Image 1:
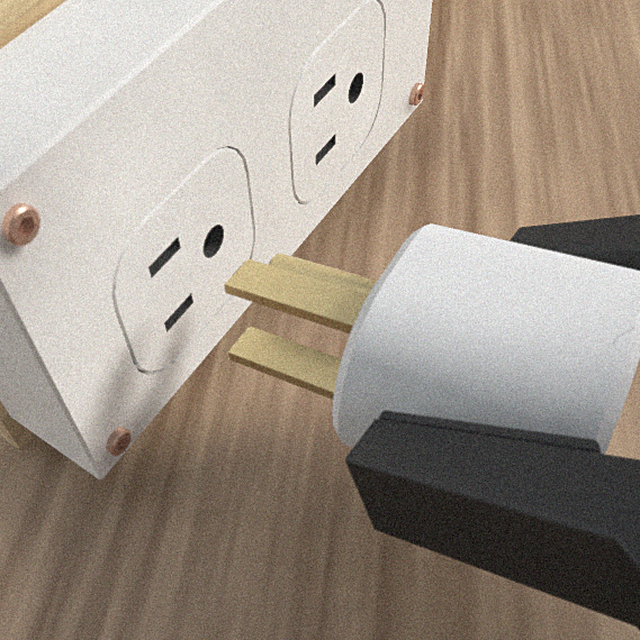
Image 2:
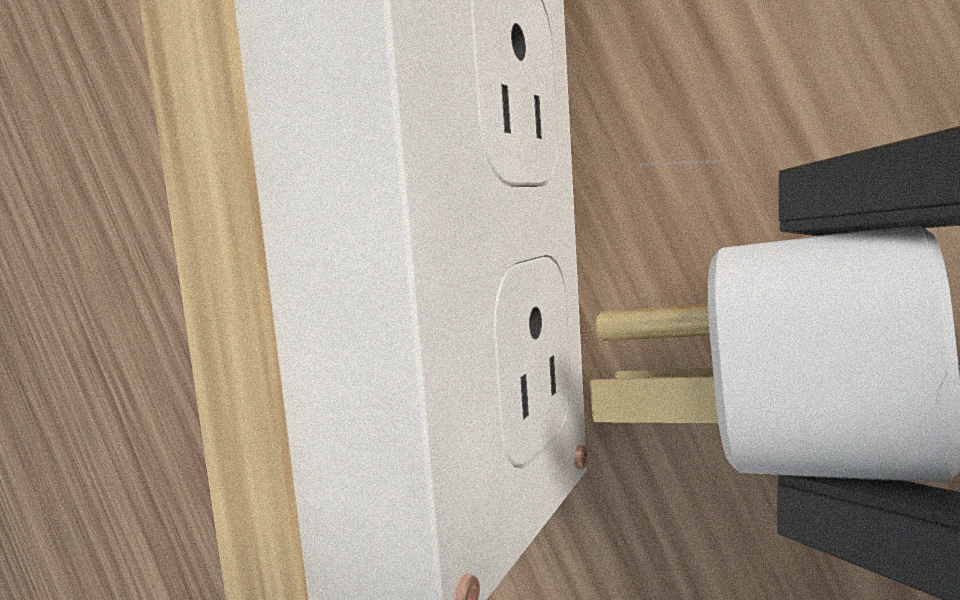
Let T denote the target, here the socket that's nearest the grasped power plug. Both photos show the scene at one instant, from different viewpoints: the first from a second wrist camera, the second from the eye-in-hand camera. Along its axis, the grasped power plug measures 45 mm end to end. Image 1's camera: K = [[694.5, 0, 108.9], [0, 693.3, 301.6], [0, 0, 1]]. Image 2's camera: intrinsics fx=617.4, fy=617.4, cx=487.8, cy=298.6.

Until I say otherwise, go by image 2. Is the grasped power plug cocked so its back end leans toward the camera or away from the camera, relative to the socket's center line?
Toward

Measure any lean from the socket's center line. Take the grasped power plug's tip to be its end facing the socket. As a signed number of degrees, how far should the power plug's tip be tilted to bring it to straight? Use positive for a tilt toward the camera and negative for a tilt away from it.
+2°

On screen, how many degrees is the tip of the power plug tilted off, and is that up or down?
5°, down

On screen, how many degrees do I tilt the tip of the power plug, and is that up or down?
5°, up

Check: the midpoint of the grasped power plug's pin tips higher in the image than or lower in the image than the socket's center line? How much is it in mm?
0.5 mm lower

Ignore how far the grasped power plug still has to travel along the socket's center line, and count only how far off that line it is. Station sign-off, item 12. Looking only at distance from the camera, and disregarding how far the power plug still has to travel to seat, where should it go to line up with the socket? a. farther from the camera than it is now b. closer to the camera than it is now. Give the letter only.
a

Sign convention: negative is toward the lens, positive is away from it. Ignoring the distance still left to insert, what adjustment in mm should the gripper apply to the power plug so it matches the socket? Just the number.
0.6

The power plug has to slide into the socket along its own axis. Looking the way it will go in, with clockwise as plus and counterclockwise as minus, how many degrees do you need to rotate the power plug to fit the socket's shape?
-9°

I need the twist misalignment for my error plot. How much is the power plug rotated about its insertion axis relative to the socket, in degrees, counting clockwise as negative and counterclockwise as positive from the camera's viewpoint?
-9°

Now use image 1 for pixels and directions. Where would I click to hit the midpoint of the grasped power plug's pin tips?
x=253, y=289

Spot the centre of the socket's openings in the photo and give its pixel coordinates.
x=192, y=264

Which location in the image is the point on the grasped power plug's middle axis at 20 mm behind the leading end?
x=390, y=333

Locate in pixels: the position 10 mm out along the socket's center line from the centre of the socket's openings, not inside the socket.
x=245, y=287

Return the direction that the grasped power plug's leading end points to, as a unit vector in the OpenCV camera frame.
[-0.79, -0.30, 0.54]

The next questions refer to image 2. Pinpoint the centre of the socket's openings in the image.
x=537, y=356

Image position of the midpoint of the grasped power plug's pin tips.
x=602, y=362

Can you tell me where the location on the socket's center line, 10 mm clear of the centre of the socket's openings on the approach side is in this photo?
x=594, y=359

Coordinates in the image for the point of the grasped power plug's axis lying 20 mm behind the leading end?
x=734, y=357

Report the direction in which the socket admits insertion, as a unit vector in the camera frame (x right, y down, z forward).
[-0.89, 0.00, 0.46]

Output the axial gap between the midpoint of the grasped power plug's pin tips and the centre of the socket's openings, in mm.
11.6

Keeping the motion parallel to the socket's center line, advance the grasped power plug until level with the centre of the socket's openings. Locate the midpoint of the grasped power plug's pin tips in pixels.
x=536, y=359

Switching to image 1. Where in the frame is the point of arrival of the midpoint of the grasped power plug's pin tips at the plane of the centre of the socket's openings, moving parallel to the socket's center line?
x=190, y=262

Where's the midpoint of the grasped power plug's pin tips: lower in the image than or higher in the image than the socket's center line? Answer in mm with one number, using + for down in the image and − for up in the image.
-0.2
